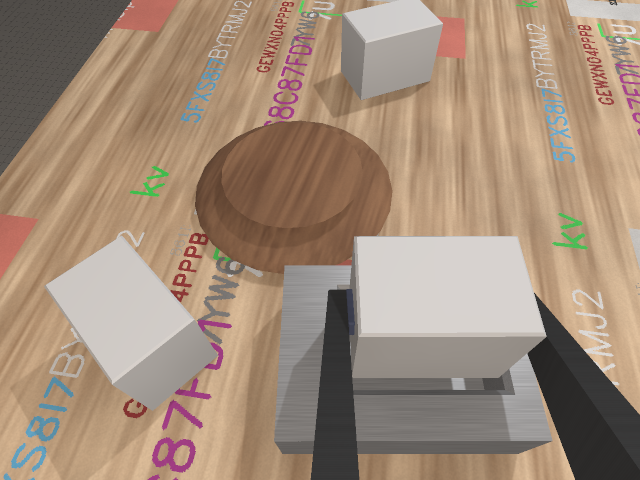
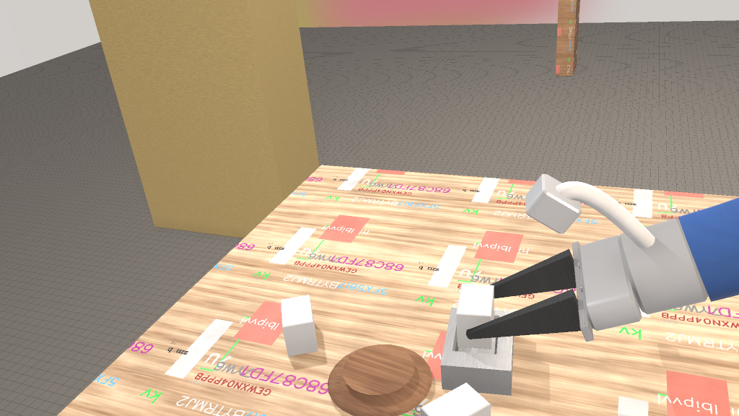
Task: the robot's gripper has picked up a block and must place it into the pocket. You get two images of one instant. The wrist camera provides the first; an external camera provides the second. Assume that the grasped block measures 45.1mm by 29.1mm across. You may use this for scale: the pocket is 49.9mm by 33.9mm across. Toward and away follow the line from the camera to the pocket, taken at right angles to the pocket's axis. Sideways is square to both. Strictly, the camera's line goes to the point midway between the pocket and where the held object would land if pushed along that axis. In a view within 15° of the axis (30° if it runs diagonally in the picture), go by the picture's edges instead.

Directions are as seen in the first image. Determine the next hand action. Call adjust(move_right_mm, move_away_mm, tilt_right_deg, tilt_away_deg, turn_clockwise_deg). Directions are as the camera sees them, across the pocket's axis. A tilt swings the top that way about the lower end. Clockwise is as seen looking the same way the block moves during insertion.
adjust(0.4, -0.1, 0, 0, 0)
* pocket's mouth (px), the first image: (419, 335)
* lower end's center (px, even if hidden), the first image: (419, 333)
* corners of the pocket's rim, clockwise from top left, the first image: (342, 289), (485, 289), (507, 388), (344, 388)
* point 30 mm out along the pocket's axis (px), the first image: (439, 295)
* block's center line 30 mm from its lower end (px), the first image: (438, 292)
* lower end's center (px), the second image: (476, 331)
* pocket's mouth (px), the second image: (476, 332)
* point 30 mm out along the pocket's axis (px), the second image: (476, 305)
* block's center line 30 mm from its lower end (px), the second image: (475, 304)
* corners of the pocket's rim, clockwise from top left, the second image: (460, 314), (497, 316), (494, 352), (454, 349)
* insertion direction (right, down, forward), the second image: [0.10, 0.88, 0.46]
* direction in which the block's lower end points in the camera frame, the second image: [0.10, 0.88, 0.46]
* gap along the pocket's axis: 1.2 mm
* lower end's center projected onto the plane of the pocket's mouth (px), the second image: (476, 332)
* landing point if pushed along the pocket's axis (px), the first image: (418, 335)
